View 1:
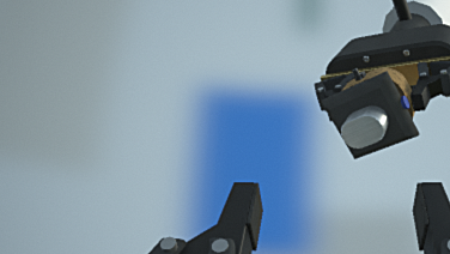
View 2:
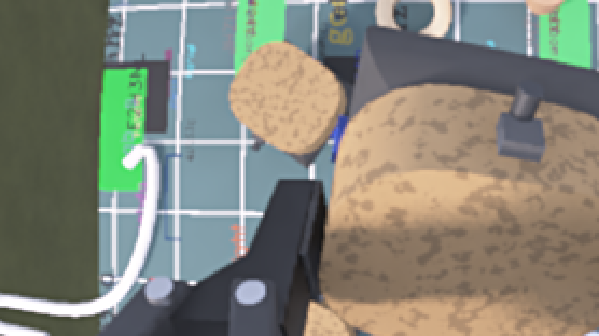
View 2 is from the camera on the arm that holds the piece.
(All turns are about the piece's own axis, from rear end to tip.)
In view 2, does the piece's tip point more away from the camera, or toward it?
Away

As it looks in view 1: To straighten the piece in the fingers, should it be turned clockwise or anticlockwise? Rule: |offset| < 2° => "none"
Clockwise

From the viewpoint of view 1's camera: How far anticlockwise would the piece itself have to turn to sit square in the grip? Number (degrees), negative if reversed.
-15

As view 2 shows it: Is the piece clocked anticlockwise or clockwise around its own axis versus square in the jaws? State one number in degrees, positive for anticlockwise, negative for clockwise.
-15

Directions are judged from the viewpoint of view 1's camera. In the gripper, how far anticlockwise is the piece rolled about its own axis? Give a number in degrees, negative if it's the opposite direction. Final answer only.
15
